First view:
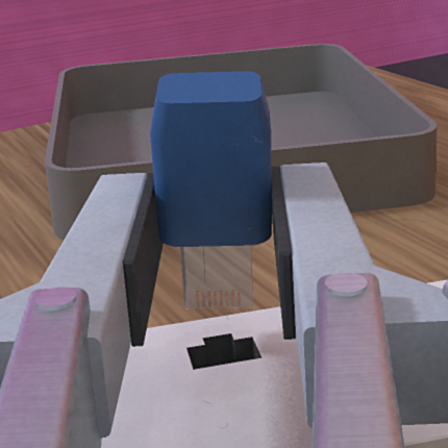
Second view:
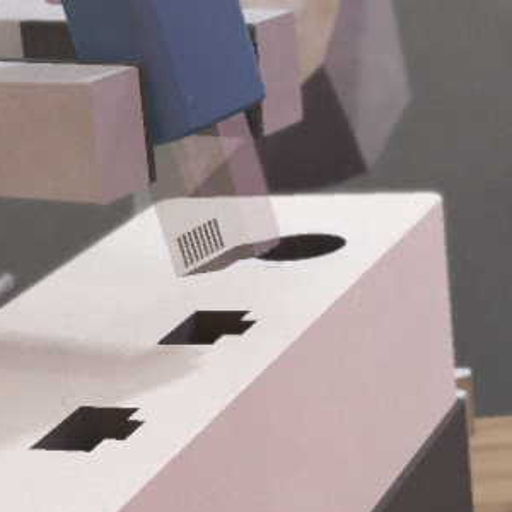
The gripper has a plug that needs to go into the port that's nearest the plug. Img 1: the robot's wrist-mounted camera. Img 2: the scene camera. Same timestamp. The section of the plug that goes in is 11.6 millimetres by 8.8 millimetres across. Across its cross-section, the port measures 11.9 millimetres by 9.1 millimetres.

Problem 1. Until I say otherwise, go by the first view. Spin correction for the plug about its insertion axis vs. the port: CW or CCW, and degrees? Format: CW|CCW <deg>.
CCW 13
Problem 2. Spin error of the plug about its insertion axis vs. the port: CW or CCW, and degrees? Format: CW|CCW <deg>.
CW 13
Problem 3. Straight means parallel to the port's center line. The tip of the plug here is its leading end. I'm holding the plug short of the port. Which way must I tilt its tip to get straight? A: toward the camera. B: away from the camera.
A
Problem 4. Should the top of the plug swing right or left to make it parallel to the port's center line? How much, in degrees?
1° left
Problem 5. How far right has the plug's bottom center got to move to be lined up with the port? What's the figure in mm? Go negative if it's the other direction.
0
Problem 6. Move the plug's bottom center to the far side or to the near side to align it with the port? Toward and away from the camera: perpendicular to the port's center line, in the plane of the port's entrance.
Near side
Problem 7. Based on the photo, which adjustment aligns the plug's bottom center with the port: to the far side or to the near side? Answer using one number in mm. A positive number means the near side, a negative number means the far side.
+5
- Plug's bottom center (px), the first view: (219, 296)
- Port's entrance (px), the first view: (223, 352)
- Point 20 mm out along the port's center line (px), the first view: (216, 247)
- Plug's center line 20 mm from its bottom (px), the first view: (214, 201)
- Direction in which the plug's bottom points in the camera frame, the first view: [0.04, 0.87, 0.49]
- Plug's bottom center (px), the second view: (229, 257)
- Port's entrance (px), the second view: (203, 327)
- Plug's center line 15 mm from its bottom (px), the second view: (189, 127)
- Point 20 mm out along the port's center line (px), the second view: (182, 154)
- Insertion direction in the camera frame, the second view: [0.14, 0.92, 0.36]
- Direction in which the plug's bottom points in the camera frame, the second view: [0.31, 0.92, 0.25]
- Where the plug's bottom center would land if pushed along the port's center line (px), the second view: (238, 329)
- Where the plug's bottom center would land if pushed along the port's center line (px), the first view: (221, 338)
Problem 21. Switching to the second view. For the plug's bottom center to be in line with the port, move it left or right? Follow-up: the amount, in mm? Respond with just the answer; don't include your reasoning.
4 mm left
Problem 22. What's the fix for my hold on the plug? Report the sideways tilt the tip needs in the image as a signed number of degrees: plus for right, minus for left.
-10°
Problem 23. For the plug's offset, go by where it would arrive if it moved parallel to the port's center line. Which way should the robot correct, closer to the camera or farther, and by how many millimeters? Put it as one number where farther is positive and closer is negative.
+2 mm
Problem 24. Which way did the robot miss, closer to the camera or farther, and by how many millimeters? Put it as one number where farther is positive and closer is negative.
-2 mm
